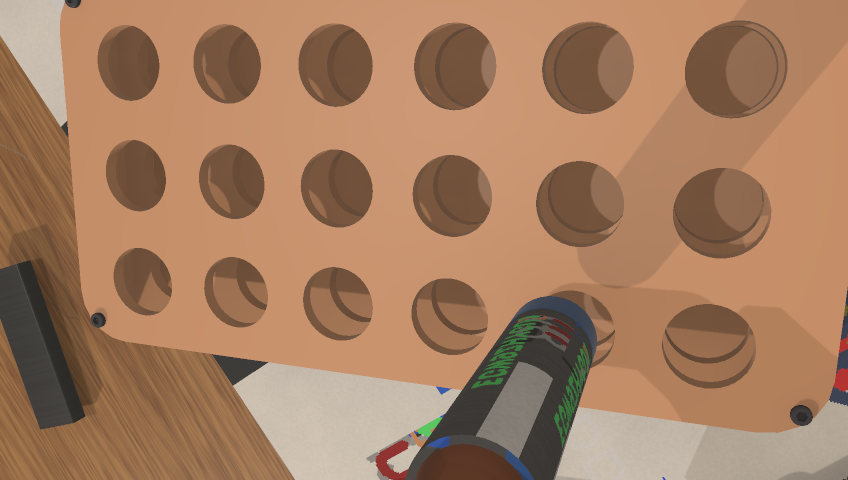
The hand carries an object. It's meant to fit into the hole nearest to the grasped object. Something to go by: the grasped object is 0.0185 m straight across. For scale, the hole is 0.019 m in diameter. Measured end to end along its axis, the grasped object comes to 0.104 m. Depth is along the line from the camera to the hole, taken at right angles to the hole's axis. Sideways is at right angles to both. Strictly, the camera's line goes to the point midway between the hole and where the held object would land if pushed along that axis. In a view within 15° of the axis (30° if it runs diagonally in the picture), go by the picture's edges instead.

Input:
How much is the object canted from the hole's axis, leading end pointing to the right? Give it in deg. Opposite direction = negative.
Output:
0
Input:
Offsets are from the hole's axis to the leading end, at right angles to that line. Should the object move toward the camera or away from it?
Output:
away
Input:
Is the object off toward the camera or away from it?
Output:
toward
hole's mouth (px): (572, 331)
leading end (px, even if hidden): (553, 336)
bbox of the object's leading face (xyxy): [515, 299, 592, 373]
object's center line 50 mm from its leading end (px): (502, 439)
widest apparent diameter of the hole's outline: 86 px
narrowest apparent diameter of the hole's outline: 79 px
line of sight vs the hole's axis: 20°
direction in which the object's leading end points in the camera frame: [0.31, -0.20, 0.93]
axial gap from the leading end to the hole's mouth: 11.5 mm
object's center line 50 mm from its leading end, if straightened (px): (501, 439)
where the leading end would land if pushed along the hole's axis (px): (561, 320)
